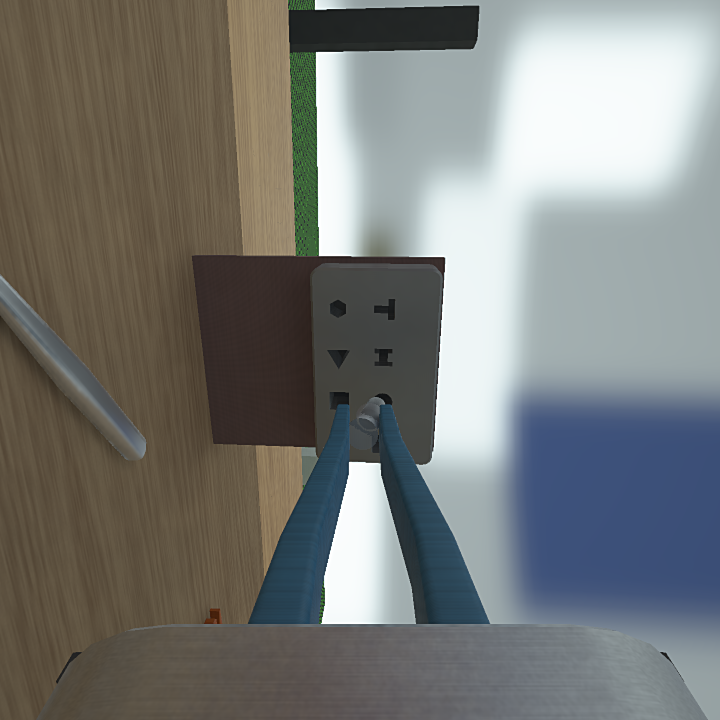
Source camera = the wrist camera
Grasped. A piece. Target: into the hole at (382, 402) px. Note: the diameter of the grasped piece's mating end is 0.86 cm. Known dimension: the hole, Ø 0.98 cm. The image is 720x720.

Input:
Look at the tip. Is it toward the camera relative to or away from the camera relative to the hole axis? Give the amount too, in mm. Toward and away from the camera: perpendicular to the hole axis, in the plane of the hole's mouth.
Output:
7.5 mm toward
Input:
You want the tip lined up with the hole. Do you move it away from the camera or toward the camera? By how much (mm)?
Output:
7.5 mm away
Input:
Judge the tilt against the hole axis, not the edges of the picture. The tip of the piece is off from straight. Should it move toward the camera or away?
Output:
toward
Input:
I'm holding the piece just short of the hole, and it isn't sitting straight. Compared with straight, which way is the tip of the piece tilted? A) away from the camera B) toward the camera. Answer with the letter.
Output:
A
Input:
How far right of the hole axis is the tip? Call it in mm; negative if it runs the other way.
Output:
-2.8
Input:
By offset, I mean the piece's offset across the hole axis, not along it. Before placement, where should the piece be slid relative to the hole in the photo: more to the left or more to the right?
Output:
It should be slid more to the right.
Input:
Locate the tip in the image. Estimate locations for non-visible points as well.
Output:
[376, 406]
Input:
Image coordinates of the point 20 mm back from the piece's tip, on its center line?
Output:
[369, 419]
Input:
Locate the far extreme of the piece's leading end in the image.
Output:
[375, 414]
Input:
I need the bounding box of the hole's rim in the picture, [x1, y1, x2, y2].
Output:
[372, 393, 392, 411]
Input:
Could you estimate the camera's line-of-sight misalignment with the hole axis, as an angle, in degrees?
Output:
23.9
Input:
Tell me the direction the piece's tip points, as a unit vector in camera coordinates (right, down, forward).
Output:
[0.18, -0.17, 0.97]
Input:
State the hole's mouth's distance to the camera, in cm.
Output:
22.0 cm
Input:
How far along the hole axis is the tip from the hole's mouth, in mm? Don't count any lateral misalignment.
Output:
21.6 mm
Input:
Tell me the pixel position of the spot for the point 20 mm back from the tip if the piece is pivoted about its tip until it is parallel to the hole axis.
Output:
[374, 426]
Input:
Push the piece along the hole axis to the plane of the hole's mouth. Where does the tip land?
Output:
[377, 388]
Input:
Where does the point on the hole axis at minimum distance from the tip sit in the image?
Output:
[381, 421]
